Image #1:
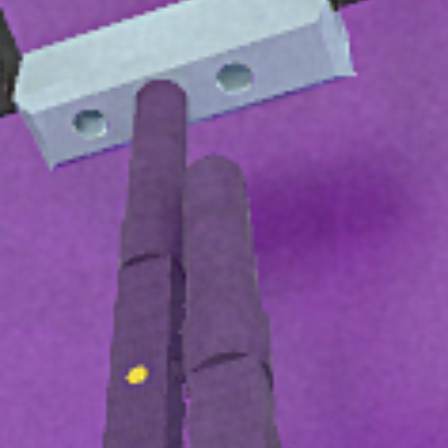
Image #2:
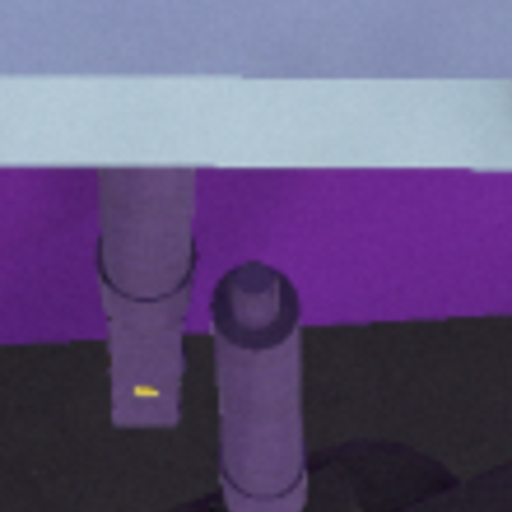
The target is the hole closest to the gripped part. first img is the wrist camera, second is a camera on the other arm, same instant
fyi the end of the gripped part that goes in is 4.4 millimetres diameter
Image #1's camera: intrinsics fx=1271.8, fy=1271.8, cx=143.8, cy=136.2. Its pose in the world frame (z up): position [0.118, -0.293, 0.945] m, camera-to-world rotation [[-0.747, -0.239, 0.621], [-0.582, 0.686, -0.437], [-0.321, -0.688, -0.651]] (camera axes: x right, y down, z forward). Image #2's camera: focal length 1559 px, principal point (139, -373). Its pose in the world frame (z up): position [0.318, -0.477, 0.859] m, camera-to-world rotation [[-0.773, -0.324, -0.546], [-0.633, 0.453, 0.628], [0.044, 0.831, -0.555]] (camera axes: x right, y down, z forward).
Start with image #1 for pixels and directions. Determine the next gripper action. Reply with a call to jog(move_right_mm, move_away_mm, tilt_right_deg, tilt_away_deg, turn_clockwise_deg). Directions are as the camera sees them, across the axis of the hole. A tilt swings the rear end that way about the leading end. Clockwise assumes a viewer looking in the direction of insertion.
jog(3.5, 3.1, -2, 7, 0)
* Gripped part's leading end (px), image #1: (212, 165)
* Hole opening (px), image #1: (234, 78)
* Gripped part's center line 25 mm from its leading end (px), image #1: (220, 266)
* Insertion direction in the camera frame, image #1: [0.04, -0.56, 0.83]
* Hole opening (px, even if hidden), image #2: (298, 90)
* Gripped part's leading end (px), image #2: (253, 278)
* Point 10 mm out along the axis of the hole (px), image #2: (289, 147)
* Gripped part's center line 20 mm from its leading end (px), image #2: (258, 379)
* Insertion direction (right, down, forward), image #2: [0.00, -0.69, -0.72]
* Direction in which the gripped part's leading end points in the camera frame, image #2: [-0.07, -0.76, -0.64]
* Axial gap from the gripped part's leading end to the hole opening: 27.4 mm
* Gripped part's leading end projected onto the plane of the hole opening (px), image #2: (271, 139)
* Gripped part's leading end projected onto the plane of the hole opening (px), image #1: (211, 61)
